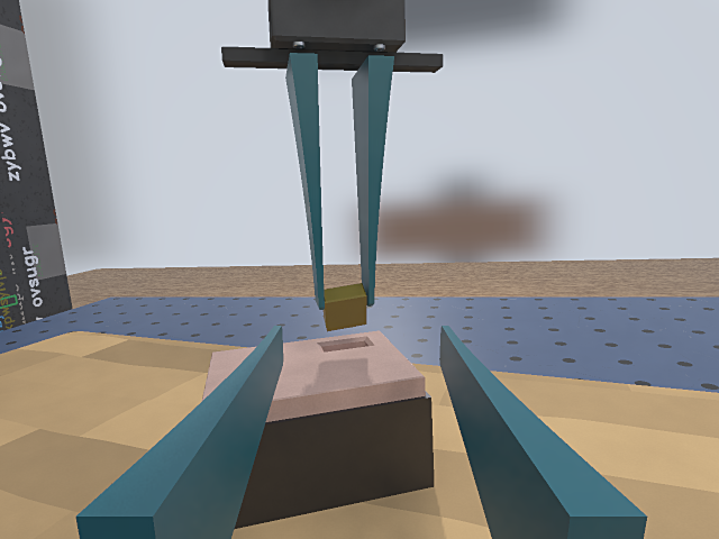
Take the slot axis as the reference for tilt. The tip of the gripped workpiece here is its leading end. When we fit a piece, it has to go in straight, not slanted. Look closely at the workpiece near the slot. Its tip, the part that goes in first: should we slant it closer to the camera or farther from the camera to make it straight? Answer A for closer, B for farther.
A
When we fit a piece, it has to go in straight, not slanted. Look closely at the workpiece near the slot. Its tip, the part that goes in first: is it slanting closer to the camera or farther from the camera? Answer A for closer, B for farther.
B
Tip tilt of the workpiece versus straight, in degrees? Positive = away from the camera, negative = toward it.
+33°
